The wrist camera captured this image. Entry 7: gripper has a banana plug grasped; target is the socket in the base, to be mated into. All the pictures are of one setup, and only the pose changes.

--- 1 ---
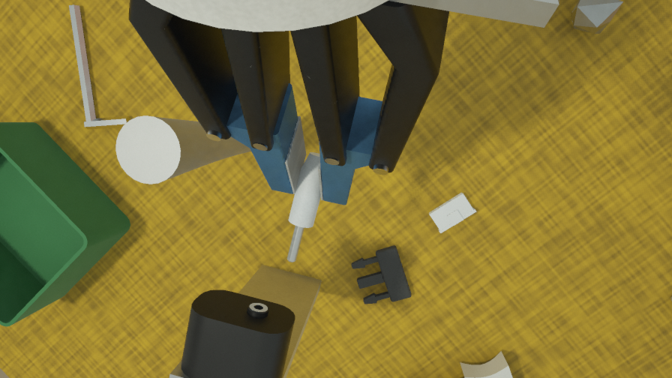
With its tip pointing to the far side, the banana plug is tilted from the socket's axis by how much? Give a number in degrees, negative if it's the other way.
4.0
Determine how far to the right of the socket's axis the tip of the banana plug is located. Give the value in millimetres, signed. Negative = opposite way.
9.7

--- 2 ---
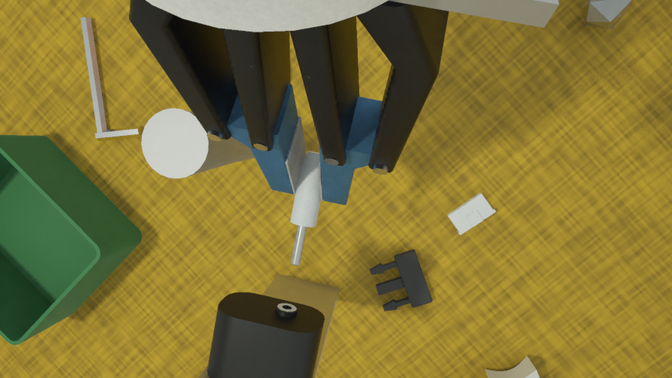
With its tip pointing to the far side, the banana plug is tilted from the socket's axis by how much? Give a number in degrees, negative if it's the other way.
0.0
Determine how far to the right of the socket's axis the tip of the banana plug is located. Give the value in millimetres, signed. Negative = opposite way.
0.0

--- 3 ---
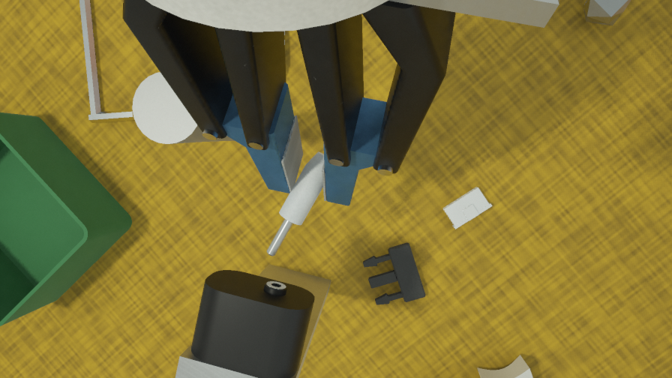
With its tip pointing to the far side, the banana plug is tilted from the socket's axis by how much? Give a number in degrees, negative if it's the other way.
4.7
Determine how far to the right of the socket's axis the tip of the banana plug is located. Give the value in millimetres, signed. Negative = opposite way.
-5.3

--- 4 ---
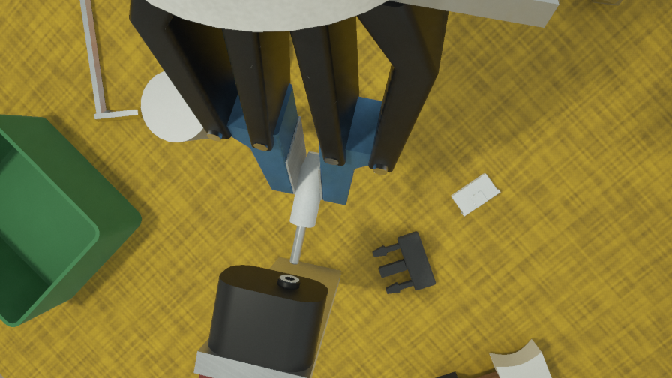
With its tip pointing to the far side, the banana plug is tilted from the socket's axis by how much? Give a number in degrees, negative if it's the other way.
3.0
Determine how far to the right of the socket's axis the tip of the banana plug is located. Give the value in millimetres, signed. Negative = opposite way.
0.6

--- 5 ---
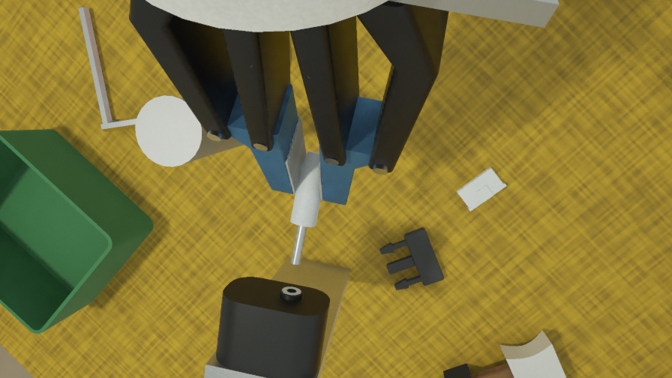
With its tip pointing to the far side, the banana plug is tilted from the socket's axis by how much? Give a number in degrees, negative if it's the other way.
-2.8
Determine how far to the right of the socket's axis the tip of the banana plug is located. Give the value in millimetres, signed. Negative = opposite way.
0.0

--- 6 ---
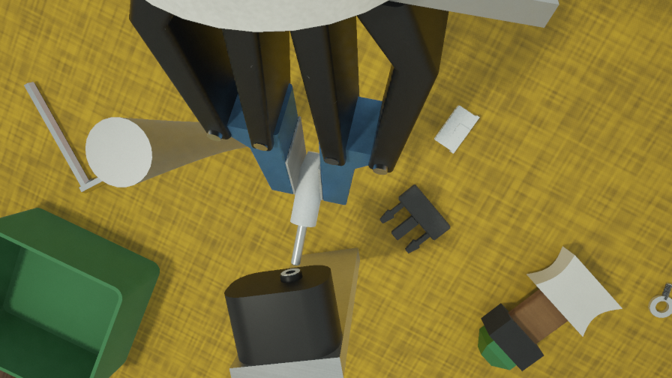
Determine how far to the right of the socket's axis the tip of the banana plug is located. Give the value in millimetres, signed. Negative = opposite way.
2.6

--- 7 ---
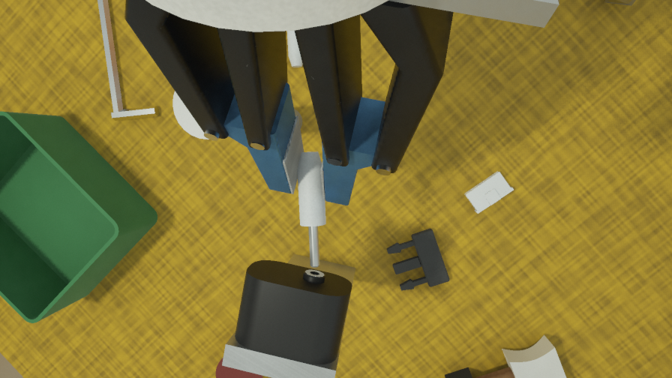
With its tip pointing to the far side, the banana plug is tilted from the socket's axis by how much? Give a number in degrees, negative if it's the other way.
-1.7
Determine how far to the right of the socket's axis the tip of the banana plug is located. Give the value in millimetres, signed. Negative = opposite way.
-0.4

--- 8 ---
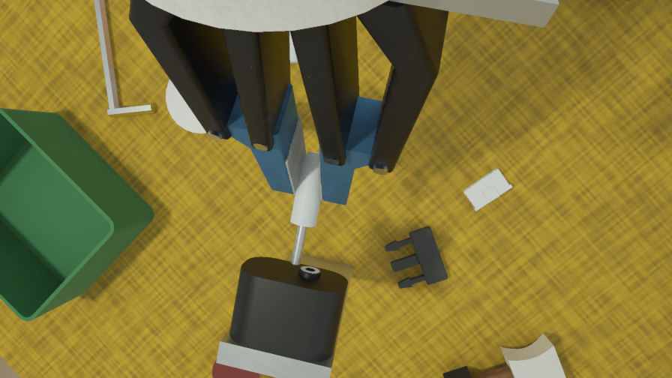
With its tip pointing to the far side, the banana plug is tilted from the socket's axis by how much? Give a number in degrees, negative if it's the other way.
0.0
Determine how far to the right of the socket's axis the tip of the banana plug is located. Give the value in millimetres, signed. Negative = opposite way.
-6.7
